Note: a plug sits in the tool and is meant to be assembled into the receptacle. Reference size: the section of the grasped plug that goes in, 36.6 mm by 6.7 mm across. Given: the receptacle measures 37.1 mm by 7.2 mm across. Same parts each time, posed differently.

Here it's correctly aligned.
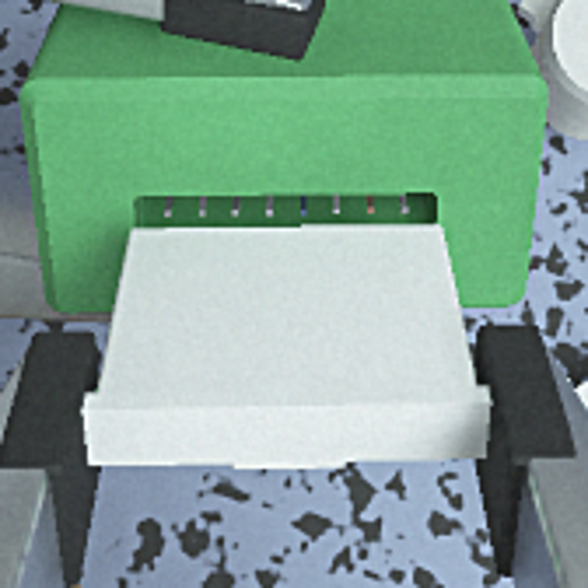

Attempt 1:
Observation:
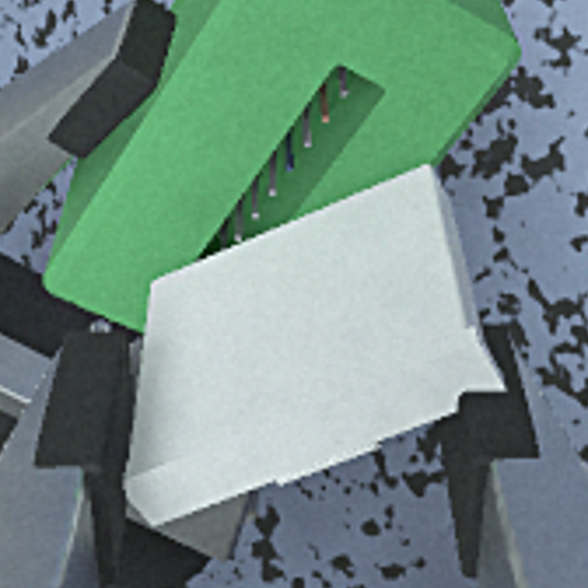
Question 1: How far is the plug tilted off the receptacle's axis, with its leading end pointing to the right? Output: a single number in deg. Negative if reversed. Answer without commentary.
0
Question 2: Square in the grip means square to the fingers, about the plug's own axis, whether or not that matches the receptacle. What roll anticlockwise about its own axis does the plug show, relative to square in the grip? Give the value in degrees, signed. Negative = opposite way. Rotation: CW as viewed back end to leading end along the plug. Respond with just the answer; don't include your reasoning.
27
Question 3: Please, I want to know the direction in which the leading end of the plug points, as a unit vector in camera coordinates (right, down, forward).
[-0.05, -0.48, 0.87]

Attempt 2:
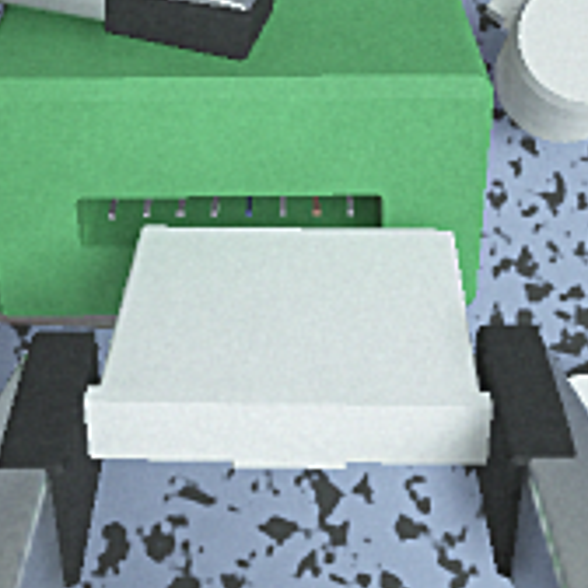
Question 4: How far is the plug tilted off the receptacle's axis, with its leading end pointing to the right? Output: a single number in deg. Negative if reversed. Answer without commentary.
3
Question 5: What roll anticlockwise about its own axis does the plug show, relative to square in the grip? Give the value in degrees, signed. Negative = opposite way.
0
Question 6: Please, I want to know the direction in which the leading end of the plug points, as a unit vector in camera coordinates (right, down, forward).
[0.01, -0.43, 0.90]

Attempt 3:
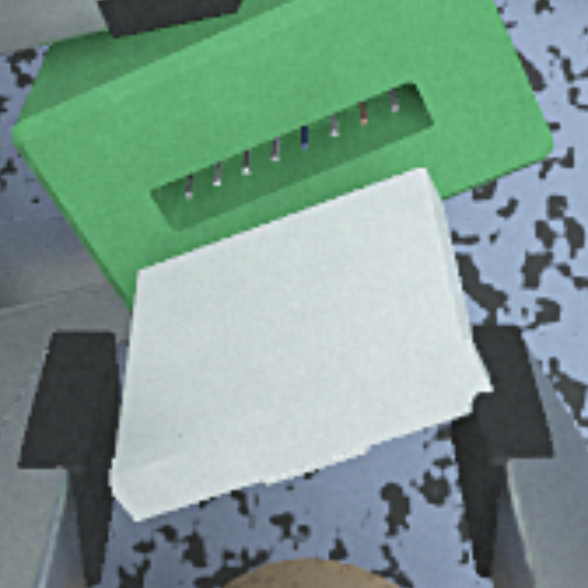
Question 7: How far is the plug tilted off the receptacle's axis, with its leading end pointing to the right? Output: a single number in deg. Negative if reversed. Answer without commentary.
-1
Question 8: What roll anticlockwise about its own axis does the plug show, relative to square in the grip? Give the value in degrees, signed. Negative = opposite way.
24
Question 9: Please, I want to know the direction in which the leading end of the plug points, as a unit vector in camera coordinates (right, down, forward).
[-0.05, -0.52, 0.86]

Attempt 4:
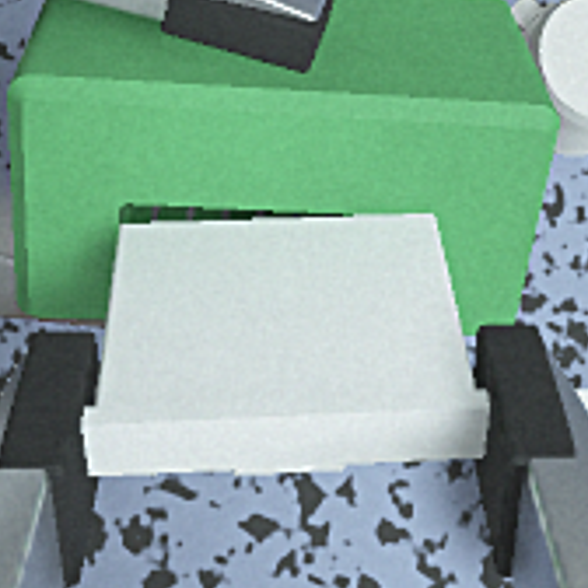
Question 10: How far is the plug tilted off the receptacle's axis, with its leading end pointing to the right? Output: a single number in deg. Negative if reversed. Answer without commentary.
-1
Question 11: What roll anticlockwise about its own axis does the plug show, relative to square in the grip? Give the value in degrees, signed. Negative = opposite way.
0
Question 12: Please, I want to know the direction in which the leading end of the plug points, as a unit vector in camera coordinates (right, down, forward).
[-0.07, -0.51, 0.86]
